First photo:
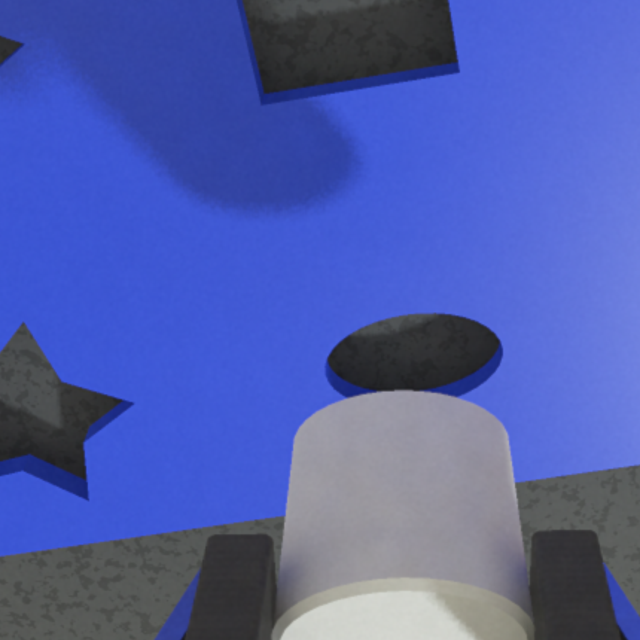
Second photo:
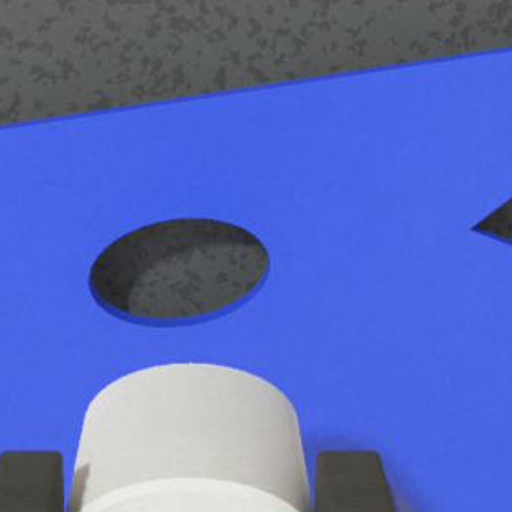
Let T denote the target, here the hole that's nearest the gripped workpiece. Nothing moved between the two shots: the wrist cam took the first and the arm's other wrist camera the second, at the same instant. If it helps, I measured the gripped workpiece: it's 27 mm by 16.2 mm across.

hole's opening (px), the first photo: x=413, y=361
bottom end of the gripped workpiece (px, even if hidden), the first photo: x=401, y=440
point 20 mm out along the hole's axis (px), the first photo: x=415, y=438
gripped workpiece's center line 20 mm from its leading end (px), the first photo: x=402, y=545
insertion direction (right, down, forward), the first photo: [-0.02, -0.48, 0.88]
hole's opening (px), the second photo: x=179, y=273
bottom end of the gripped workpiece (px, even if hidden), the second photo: x=191, y=421
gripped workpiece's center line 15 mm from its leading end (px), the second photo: x=190, y=471
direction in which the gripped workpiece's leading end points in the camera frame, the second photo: [0.01, -0.17, 0.99]
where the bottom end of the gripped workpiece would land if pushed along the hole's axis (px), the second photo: x=192, y=334
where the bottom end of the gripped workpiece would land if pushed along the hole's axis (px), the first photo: x=399, y=307
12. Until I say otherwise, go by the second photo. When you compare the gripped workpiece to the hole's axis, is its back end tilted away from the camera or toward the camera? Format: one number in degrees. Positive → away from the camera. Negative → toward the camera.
0
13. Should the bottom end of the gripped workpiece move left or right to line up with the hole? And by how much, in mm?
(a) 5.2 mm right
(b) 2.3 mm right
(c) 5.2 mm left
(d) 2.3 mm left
d
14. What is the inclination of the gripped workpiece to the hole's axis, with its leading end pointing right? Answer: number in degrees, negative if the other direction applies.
0
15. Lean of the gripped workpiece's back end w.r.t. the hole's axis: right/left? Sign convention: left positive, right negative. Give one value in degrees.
0
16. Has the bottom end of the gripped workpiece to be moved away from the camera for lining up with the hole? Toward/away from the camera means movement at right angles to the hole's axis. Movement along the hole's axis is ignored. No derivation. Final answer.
no
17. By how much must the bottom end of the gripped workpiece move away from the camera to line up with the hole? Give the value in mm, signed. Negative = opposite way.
-9.5
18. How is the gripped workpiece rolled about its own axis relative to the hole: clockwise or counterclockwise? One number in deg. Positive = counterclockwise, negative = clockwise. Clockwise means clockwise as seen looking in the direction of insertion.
-9
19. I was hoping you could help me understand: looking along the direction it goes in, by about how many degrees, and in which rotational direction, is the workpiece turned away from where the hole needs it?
9° clockwise
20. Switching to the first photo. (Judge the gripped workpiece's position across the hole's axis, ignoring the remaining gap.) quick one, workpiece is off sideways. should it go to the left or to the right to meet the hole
to the right
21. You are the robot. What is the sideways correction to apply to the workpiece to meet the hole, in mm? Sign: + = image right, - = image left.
+1.9 mm
